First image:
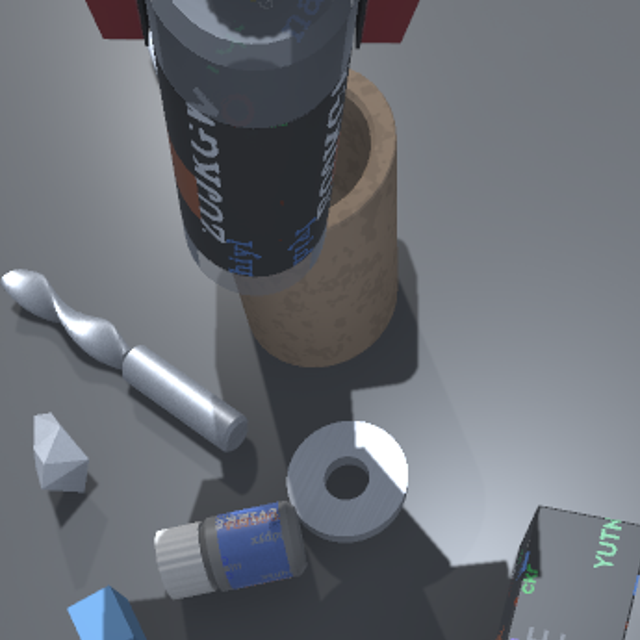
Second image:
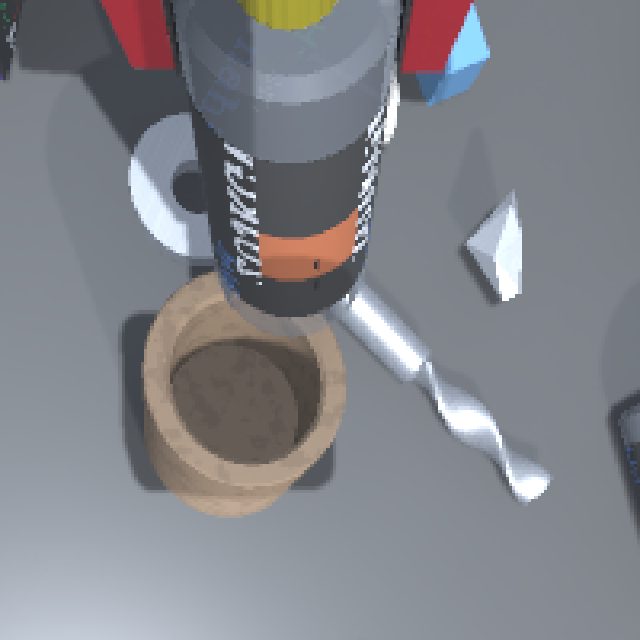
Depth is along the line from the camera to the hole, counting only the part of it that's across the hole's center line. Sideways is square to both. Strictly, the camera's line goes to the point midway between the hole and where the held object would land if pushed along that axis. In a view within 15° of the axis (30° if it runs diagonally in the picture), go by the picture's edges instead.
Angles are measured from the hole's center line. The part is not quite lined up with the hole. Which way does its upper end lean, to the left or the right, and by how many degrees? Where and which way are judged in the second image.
To the left, 13.0°

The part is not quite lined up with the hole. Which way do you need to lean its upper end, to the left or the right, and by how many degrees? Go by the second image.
To the right, 13.0°

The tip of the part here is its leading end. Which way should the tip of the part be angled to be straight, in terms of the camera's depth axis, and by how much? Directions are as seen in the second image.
Away from the camera, 4.0°

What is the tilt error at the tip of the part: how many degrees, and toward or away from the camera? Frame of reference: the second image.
4.0° toward the camera

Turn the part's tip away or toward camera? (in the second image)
away

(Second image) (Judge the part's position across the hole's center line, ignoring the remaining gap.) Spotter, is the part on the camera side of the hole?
No

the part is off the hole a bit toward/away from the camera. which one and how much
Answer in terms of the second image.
away, 23.9 mm

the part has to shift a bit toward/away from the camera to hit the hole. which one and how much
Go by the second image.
toward, 23.9 mm
